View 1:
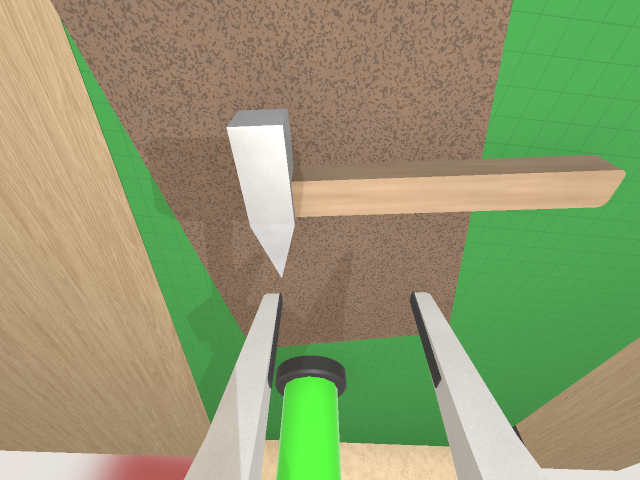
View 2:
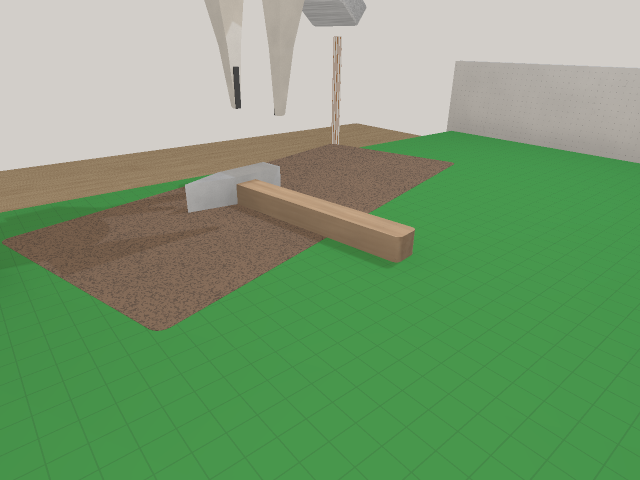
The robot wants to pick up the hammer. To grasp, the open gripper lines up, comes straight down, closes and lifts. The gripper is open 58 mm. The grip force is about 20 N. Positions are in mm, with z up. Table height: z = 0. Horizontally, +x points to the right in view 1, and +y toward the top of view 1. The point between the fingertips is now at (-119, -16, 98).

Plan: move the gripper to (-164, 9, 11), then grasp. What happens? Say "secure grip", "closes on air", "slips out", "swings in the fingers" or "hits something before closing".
secure grip

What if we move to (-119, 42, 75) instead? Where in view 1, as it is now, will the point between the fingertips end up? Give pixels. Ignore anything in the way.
(350, 151)

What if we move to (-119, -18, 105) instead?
(347, 311)

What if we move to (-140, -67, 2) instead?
(309, 244)

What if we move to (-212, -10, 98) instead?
(135, 286)
